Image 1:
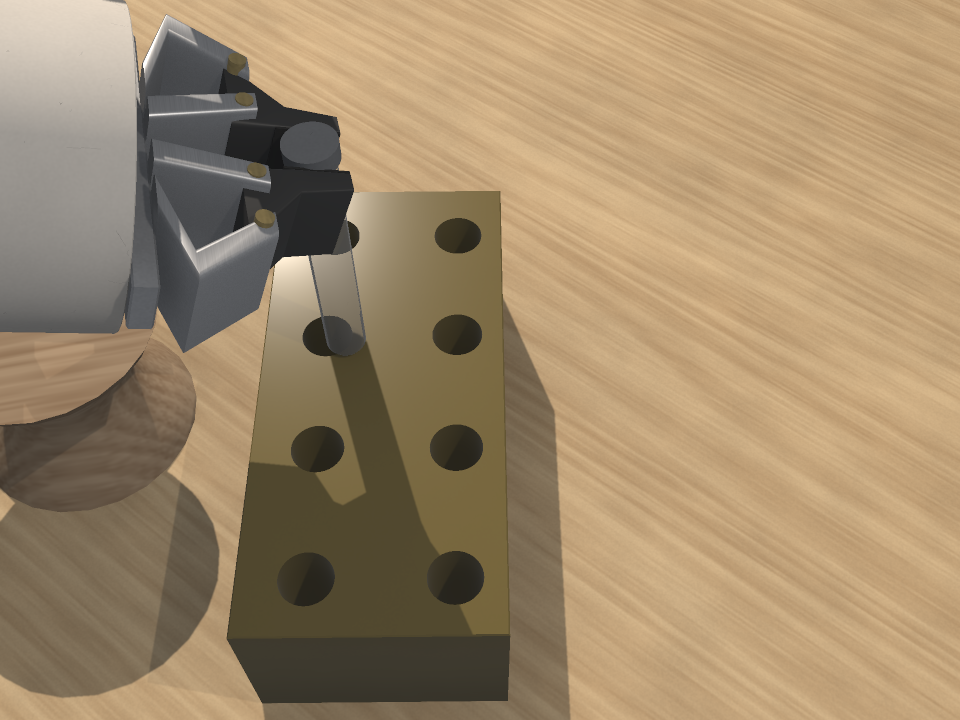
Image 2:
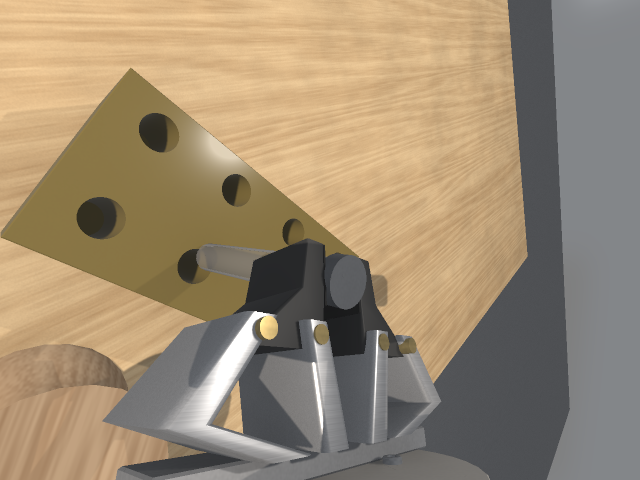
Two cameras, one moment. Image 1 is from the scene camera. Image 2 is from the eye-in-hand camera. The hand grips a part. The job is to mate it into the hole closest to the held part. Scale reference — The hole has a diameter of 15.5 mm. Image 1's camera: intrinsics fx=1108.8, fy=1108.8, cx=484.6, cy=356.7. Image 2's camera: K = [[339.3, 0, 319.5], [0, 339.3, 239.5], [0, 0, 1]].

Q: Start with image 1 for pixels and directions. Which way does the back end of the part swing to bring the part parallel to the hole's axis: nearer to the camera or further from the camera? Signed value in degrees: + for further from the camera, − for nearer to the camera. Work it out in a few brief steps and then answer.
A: If it were straight, the part would be seen about 36° from end-on
It's seen about 36° from end-on
Its back end leans 36 - 36 = 0°
Final answer: 0

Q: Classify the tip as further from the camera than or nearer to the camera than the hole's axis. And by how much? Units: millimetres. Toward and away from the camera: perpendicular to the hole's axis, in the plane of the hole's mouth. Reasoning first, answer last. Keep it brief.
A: Image 1: tip at [346, 340], hole at [327, 335]
Image 2: tip at [208, 256], hole at [195, 266]
Let g be the gap along the axis, d the offset away from image 1's camera, and s the offset to the right in image 1
s ≈ 5.4 mm
In image 1 it looks -2.7 mm out along the axis: 0.59 g + 0.8 d - 0.01 s = -2.7
In image 2 it looks 4.3 mm out along the axis: 0.41 g - 0.91 d = 4.3
Solving: g = 1.2 mm, d = -4.2 mm
Final answer: 4.2 mm nearer

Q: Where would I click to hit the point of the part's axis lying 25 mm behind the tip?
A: [337, 290]

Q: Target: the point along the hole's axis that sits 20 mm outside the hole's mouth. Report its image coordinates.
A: [319, 296]

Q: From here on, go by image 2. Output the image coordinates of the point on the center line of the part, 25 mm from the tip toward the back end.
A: [236, 262]

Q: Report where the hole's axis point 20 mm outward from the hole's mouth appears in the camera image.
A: [216, 271]

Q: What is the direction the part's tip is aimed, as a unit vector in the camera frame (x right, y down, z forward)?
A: [-0.69, -0.04, 0.73]

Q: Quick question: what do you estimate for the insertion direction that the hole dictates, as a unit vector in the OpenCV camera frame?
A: [-0.69, -0.04, 0.73]

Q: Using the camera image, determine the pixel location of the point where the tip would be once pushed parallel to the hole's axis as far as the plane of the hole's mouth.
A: [207, 256]

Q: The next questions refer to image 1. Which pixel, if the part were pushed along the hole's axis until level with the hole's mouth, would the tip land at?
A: [346, 343]
